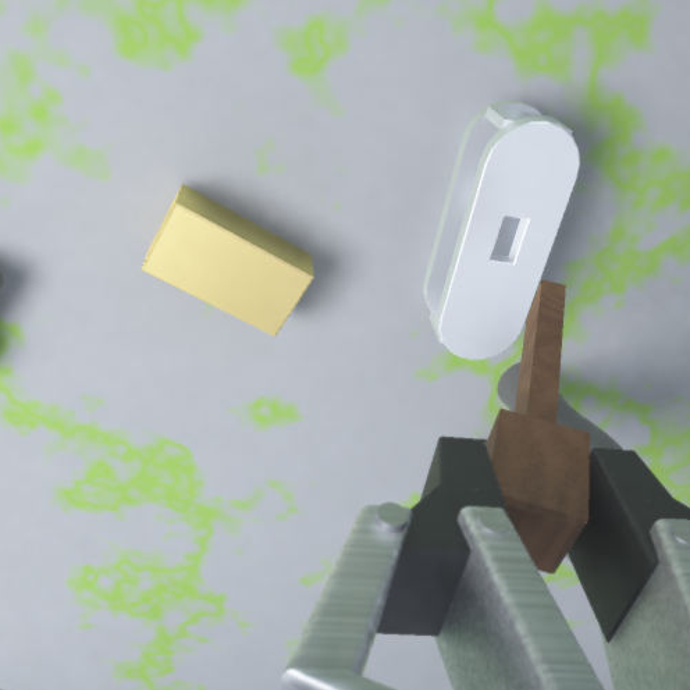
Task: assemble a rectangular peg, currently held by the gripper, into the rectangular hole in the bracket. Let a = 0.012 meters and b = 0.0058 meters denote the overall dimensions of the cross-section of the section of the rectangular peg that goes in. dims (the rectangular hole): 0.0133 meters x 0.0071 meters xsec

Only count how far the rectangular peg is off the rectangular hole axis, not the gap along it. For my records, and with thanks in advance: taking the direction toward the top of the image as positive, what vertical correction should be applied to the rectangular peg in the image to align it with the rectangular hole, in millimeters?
+2 mm

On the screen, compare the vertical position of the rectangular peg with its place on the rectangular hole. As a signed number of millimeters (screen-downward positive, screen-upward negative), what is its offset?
+2 mm

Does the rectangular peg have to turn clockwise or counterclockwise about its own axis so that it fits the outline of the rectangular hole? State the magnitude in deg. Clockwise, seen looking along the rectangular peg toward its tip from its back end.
2° clockwise

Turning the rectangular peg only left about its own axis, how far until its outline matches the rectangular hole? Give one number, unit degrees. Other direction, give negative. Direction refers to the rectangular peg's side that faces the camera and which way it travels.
-2

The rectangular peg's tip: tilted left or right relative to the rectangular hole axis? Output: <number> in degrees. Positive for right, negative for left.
19

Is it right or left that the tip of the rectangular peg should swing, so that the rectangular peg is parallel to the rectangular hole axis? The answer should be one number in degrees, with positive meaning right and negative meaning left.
-19

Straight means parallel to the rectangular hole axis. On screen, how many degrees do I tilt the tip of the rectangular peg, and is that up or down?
9°, down

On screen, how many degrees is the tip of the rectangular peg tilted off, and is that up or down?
9°, up

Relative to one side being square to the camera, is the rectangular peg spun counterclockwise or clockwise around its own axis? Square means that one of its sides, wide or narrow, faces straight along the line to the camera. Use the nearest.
clockwise

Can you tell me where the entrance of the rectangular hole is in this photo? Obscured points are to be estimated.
[509, 240]

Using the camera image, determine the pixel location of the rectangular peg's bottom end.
[545, 300]

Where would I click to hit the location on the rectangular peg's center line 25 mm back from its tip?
[539, 364]

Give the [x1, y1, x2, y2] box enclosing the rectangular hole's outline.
[490, 216, 528, 263]

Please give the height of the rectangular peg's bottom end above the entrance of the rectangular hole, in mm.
35

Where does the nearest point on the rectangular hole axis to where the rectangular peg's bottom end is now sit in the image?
[548, 293]

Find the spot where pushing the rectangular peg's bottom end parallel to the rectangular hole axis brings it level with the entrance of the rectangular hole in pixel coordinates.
[507, 247]
